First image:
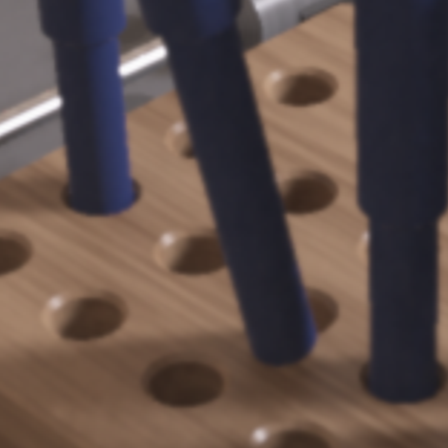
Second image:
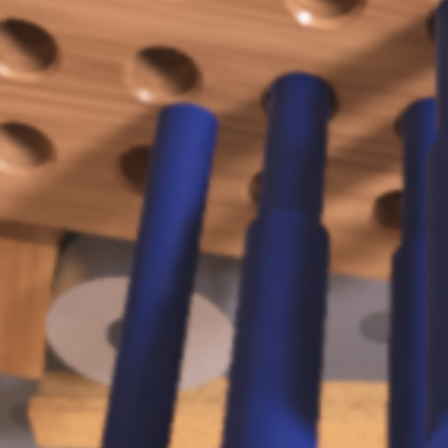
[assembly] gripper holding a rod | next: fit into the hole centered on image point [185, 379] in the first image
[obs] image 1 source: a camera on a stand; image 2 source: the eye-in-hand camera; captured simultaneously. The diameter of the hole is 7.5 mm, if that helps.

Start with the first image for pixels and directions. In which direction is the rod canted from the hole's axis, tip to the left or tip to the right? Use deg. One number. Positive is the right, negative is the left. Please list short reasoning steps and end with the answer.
Tip at [283, 341]
30 mm back along its center line: [222, 115]
If it were straight, that would be at [272, 82]
The difference has a component of 52.4 px to the left
At about 10.96 px/mm, that's 52.4 / 10.96 = 4.8 mm
Its rear end leans asin(4.8 / 30) = 9° that way, so its tip points to the right
=> 9

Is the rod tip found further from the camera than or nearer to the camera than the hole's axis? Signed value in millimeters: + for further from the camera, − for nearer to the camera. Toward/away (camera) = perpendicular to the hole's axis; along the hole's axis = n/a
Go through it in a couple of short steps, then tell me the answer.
The first image: tip at [283, 341], hole at [185, 379]
The second image: tip at [188, 120], hole at [150, 171]
Let g be the gap along the axis, d the offset away from the first image's camera, and s the offset to the right in the first image
s ≈ 10.0 mm
In the first image it looks 3.1 mm out along the axis: 0.78 g + 0.63 d - 0.02 s = 3.1
In the second image it looks -6.6 mm out along the axis: 0.72 g - 0.44 d - 0.54 s = -6.6
Solving: g = 0.9 mm, d = 4.2 mm
=> 4.2

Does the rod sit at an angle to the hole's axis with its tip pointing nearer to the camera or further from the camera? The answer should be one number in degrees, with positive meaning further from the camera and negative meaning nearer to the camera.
8
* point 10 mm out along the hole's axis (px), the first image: [179, 298]
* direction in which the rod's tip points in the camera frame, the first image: [0.13, 0.62, 0.78]
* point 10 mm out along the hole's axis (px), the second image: [139, 233]
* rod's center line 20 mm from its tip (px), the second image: [163, 273]
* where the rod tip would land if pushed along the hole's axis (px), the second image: [189, 115]
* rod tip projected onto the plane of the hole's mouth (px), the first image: [283, 348]
